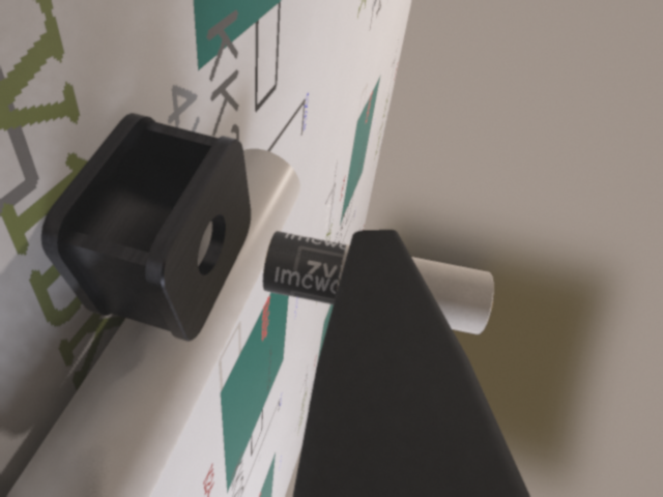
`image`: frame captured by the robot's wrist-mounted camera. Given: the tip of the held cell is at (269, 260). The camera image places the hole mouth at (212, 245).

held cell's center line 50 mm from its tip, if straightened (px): (484, 321)
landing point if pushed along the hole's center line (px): (212, 244)
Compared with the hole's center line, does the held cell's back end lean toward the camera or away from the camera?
away
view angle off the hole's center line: 70.2°
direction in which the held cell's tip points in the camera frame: [-0.98, -0.19, 0.05]
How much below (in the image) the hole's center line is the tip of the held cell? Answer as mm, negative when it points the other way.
0
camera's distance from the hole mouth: 12.2 cm
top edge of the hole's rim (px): (221, 214)
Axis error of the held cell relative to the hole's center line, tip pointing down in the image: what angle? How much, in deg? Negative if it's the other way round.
+4.5
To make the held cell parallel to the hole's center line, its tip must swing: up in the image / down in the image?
up
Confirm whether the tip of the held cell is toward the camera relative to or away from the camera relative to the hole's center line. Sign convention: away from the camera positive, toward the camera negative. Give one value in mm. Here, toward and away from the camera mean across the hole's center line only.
0
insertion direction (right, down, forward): [-0.96, -0.26, 0.12]
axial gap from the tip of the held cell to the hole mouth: 14 mm
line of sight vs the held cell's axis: 80.8°
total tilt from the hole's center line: 6.0°
